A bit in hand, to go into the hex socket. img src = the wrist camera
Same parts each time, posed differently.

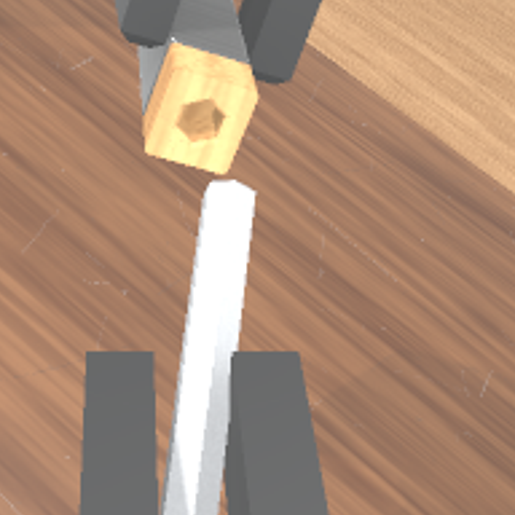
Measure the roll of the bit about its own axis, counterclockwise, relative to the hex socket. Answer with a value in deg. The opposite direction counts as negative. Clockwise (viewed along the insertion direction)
7
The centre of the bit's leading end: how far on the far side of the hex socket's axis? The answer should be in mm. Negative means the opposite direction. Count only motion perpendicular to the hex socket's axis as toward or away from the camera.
-4
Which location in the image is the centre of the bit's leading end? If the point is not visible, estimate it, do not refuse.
[229, 190]

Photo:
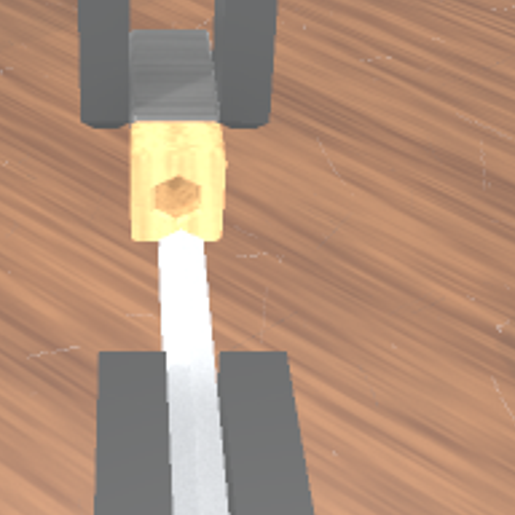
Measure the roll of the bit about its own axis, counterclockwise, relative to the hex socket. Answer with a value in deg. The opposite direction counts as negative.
0
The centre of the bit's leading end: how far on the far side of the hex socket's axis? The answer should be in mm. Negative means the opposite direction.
0
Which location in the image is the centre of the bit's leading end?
[180, 248]

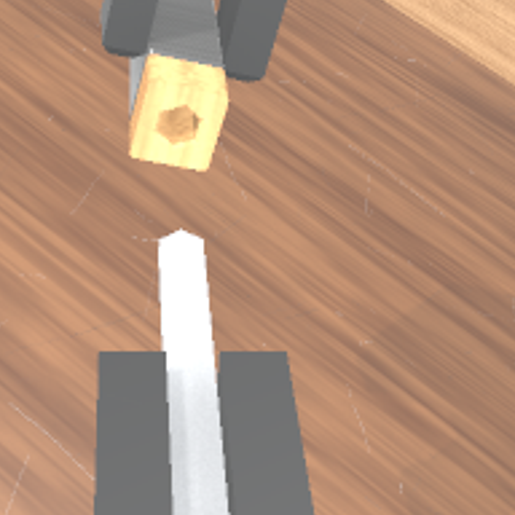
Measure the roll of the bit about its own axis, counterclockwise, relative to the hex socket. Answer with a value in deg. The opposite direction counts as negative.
13
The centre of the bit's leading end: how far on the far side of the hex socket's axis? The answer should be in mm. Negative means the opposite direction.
-2
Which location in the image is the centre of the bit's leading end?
[180, 248]

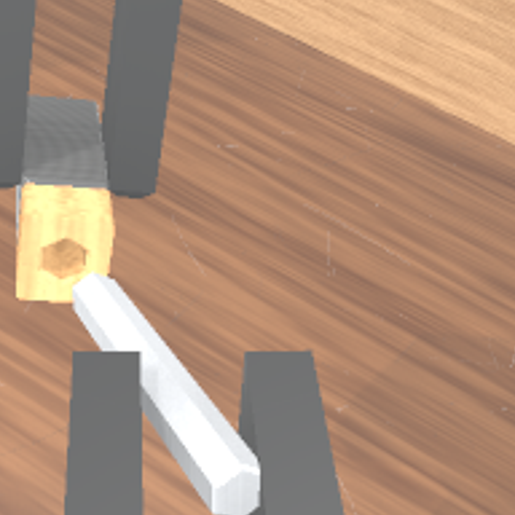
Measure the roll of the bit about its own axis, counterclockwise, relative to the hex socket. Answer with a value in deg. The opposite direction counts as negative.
8
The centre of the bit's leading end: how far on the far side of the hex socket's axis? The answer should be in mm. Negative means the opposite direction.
-2
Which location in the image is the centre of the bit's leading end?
[92, 293]

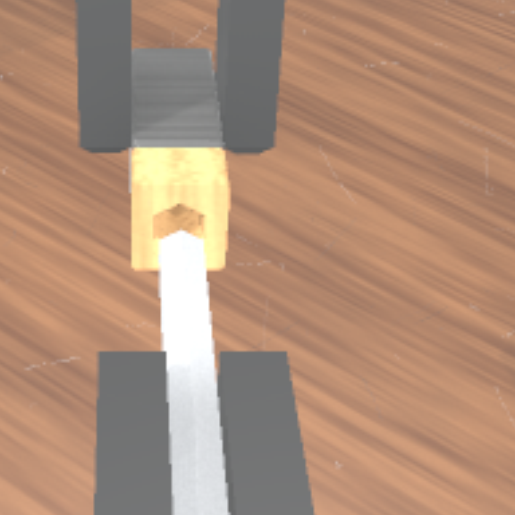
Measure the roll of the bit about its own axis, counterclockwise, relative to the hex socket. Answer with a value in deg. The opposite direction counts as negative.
0
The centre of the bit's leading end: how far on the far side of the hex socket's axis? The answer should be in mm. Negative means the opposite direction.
0
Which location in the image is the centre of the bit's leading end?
[180, 248]

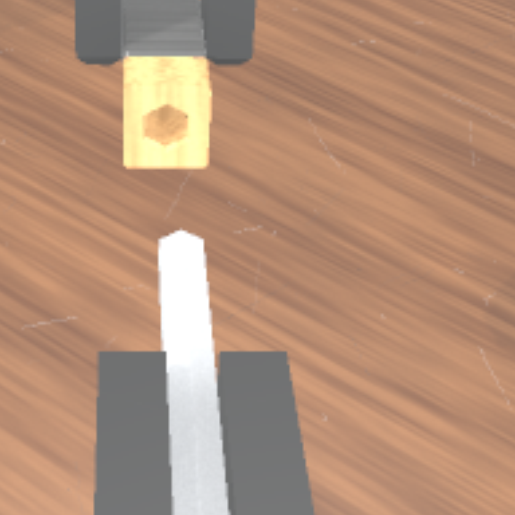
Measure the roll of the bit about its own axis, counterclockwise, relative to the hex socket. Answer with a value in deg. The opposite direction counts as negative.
-1
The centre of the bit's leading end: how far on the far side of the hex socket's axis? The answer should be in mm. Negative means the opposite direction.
2
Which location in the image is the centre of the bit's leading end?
[180, 248]

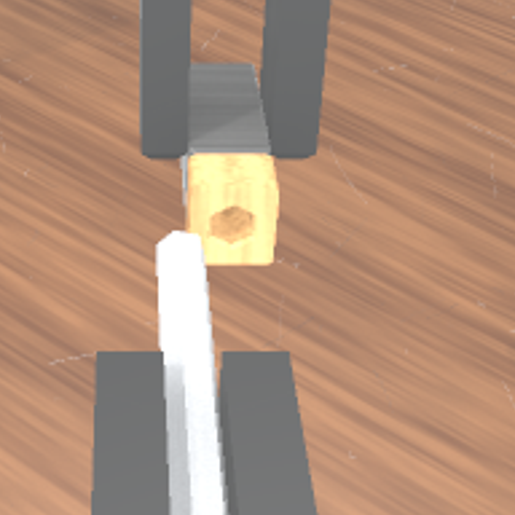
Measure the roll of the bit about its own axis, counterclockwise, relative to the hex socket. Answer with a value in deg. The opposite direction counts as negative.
14
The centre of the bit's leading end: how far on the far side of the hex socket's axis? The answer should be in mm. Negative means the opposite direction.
-9
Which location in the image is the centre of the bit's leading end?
[180, 248]

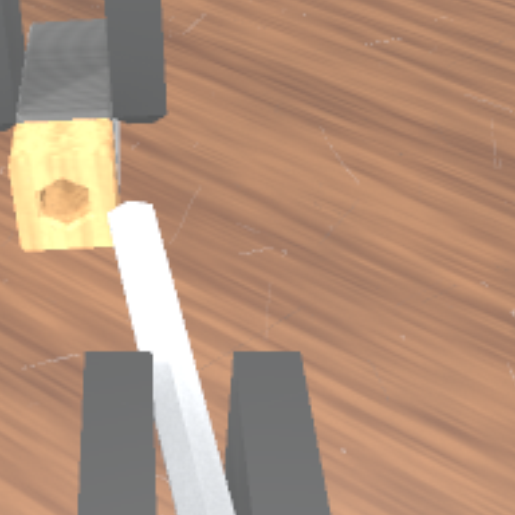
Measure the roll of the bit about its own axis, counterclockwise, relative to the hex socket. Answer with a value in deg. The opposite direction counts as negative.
3
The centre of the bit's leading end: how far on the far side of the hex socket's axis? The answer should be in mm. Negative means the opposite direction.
-1
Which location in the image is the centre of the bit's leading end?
[130, 214]
